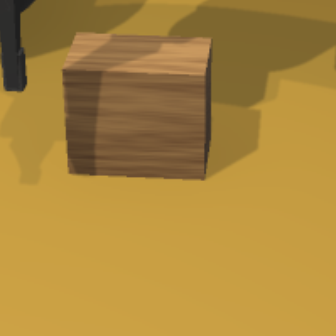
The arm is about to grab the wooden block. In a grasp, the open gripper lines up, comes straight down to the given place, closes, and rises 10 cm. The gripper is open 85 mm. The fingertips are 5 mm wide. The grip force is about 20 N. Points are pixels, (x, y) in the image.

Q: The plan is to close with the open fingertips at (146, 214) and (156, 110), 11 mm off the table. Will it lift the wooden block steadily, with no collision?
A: Yes
